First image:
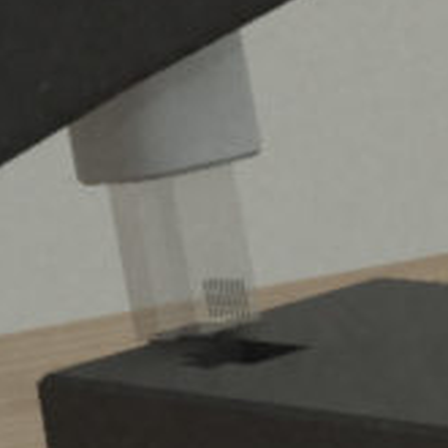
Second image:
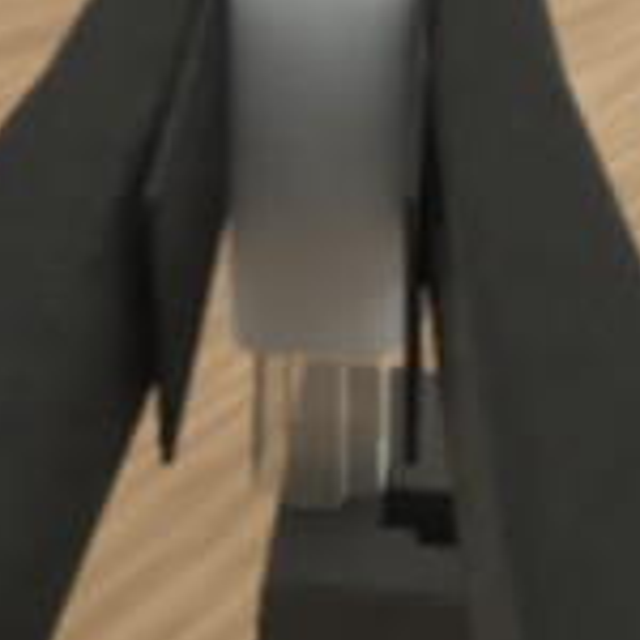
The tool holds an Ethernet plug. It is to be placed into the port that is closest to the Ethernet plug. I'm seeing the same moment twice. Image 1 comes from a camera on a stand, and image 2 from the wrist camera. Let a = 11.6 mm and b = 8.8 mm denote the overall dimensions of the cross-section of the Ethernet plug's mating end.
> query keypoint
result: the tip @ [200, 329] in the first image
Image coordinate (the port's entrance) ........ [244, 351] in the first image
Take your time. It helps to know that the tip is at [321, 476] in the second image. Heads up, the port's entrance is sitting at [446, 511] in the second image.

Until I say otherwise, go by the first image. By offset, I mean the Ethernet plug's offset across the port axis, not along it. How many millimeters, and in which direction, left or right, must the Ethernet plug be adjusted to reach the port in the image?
3.7 mm, right
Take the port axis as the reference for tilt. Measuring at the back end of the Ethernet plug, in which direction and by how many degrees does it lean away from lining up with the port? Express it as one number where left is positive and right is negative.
+2°
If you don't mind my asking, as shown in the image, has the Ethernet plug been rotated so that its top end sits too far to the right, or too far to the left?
Its top end sits 2° too far to the left.
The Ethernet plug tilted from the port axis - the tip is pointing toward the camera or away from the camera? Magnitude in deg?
Toward, 4°
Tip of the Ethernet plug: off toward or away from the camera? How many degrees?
Toward, 4°
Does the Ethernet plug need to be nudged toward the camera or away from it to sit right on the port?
Toward it
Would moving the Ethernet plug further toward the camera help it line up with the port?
Yes
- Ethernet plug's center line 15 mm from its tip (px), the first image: [170, 169]
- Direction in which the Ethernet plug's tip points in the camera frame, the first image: [0.18, 0.98, 0.02]
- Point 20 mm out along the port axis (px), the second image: [467, 305]
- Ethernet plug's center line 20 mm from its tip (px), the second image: [323, 271]
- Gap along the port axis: 0.5 mm
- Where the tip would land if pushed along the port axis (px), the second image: [320, 482]
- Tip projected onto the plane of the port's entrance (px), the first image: [201, 335]
